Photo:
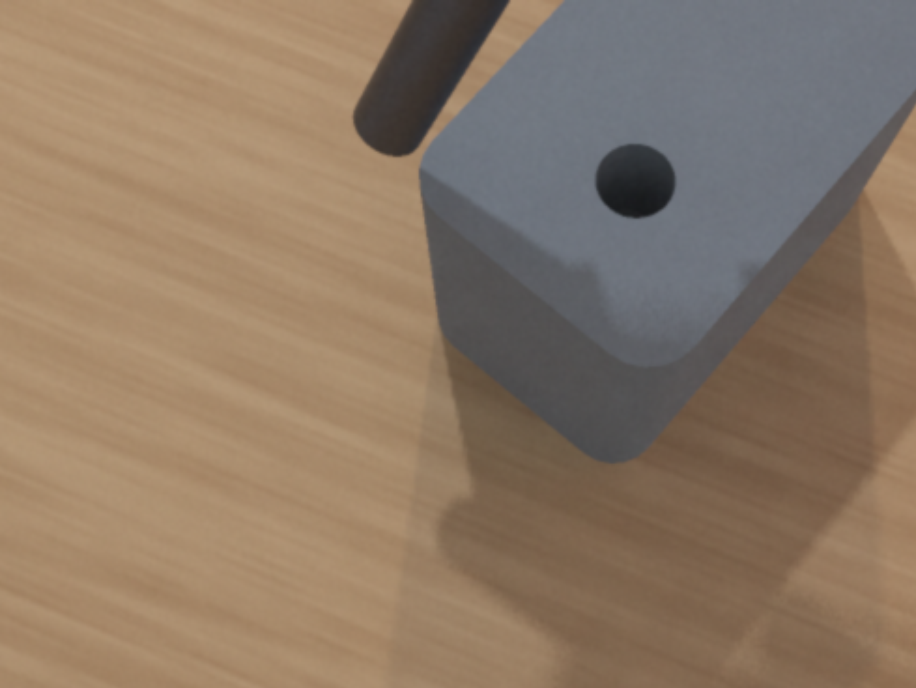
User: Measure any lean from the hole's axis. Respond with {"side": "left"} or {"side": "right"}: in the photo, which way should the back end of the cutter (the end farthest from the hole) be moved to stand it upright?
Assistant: {"side": "left"}

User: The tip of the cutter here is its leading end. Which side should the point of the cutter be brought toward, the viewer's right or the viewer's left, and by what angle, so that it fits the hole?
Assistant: The viewer's right, 23.9°

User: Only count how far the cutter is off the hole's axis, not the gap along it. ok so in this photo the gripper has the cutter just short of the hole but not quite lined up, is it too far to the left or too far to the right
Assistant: too far to the left

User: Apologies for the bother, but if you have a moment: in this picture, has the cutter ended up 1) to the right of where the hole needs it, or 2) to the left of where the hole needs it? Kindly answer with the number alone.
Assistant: 2

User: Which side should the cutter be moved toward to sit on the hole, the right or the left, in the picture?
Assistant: right

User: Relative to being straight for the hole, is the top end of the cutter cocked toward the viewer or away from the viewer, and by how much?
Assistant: Away from the viewer, 12.2°

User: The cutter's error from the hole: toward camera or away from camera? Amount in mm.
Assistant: Away from camera, 1.9 mm.

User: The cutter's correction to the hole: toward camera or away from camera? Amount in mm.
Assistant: Toward camera, 1.9 mm.
